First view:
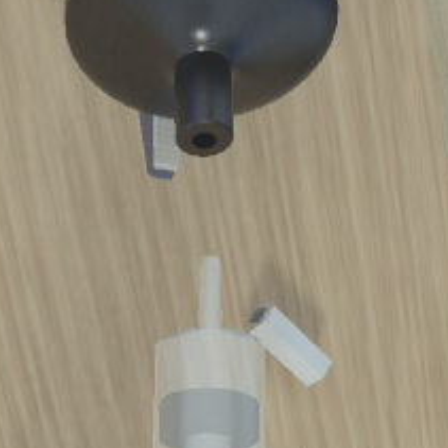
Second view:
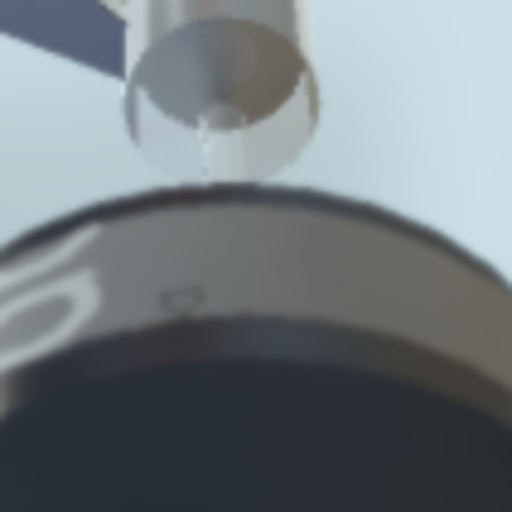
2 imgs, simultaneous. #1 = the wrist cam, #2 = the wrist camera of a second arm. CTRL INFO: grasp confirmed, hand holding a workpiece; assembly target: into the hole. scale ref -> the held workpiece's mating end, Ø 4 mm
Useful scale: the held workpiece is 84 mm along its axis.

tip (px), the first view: (210, 260)
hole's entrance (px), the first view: (204, 140)
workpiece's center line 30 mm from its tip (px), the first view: (208, 428)
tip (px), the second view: (225, 197)
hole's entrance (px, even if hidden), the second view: (215, 325)
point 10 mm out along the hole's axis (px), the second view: (211, 258)
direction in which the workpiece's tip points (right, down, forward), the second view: [-0.01, 0.59, -0.80]
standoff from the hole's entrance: 22.1 mm
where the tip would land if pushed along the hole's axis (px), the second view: (235, 337)
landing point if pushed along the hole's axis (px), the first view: (207, 146)
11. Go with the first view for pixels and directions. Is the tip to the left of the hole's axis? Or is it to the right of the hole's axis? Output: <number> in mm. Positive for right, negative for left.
0.4
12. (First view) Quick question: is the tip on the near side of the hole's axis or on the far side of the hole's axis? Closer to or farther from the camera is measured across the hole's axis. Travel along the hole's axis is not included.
far side
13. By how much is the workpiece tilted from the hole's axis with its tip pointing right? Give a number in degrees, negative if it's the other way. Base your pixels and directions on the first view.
2.3
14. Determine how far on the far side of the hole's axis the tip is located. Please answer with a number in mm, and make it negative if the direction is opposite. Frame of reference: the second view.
1.2
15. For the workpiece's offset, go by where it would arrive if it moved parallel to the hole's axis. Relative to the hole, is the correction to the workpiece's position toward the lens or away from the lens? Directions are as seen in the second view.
Toward the lens
